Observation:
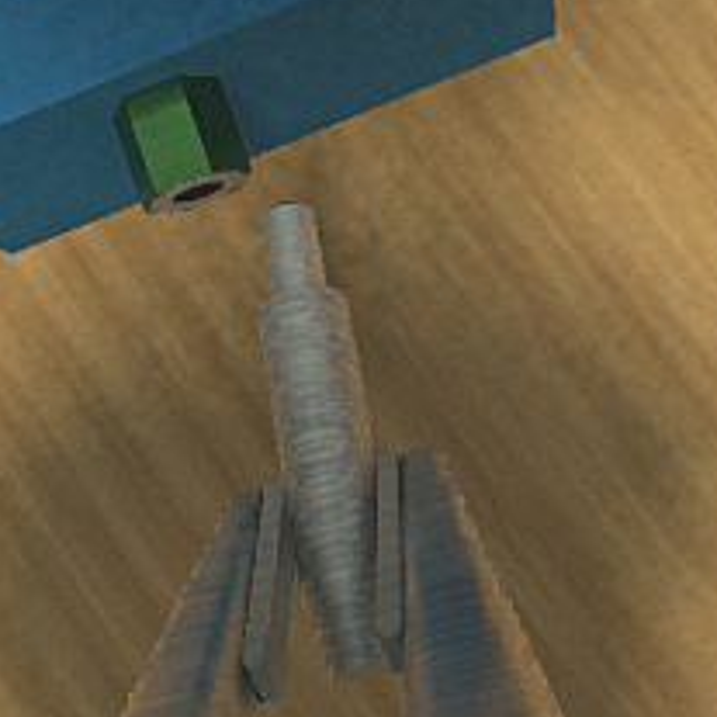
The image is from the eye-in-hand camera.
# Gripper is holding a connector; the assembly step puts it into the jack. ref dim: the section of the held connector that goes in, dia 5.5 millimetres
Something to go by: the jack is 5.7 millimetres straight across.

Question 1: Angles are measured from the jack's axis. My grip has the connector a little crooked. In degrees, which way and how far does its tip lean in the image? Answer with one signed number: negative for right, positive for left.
-9.4°
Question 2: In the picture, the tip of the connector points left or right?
right
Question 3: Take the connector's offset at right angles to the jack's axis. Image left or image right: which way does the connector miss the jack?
Image right
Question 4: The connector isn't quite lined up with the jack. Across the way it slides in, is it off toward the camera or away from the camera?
toward
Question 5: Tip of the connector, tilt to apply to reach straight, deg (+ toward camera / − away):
15.9°
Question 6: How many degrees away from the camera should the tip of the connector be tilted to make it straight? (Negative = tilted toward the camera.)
-15.9°
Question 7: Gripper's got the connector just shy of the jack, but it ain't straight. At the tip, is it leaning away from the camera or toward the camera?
Away
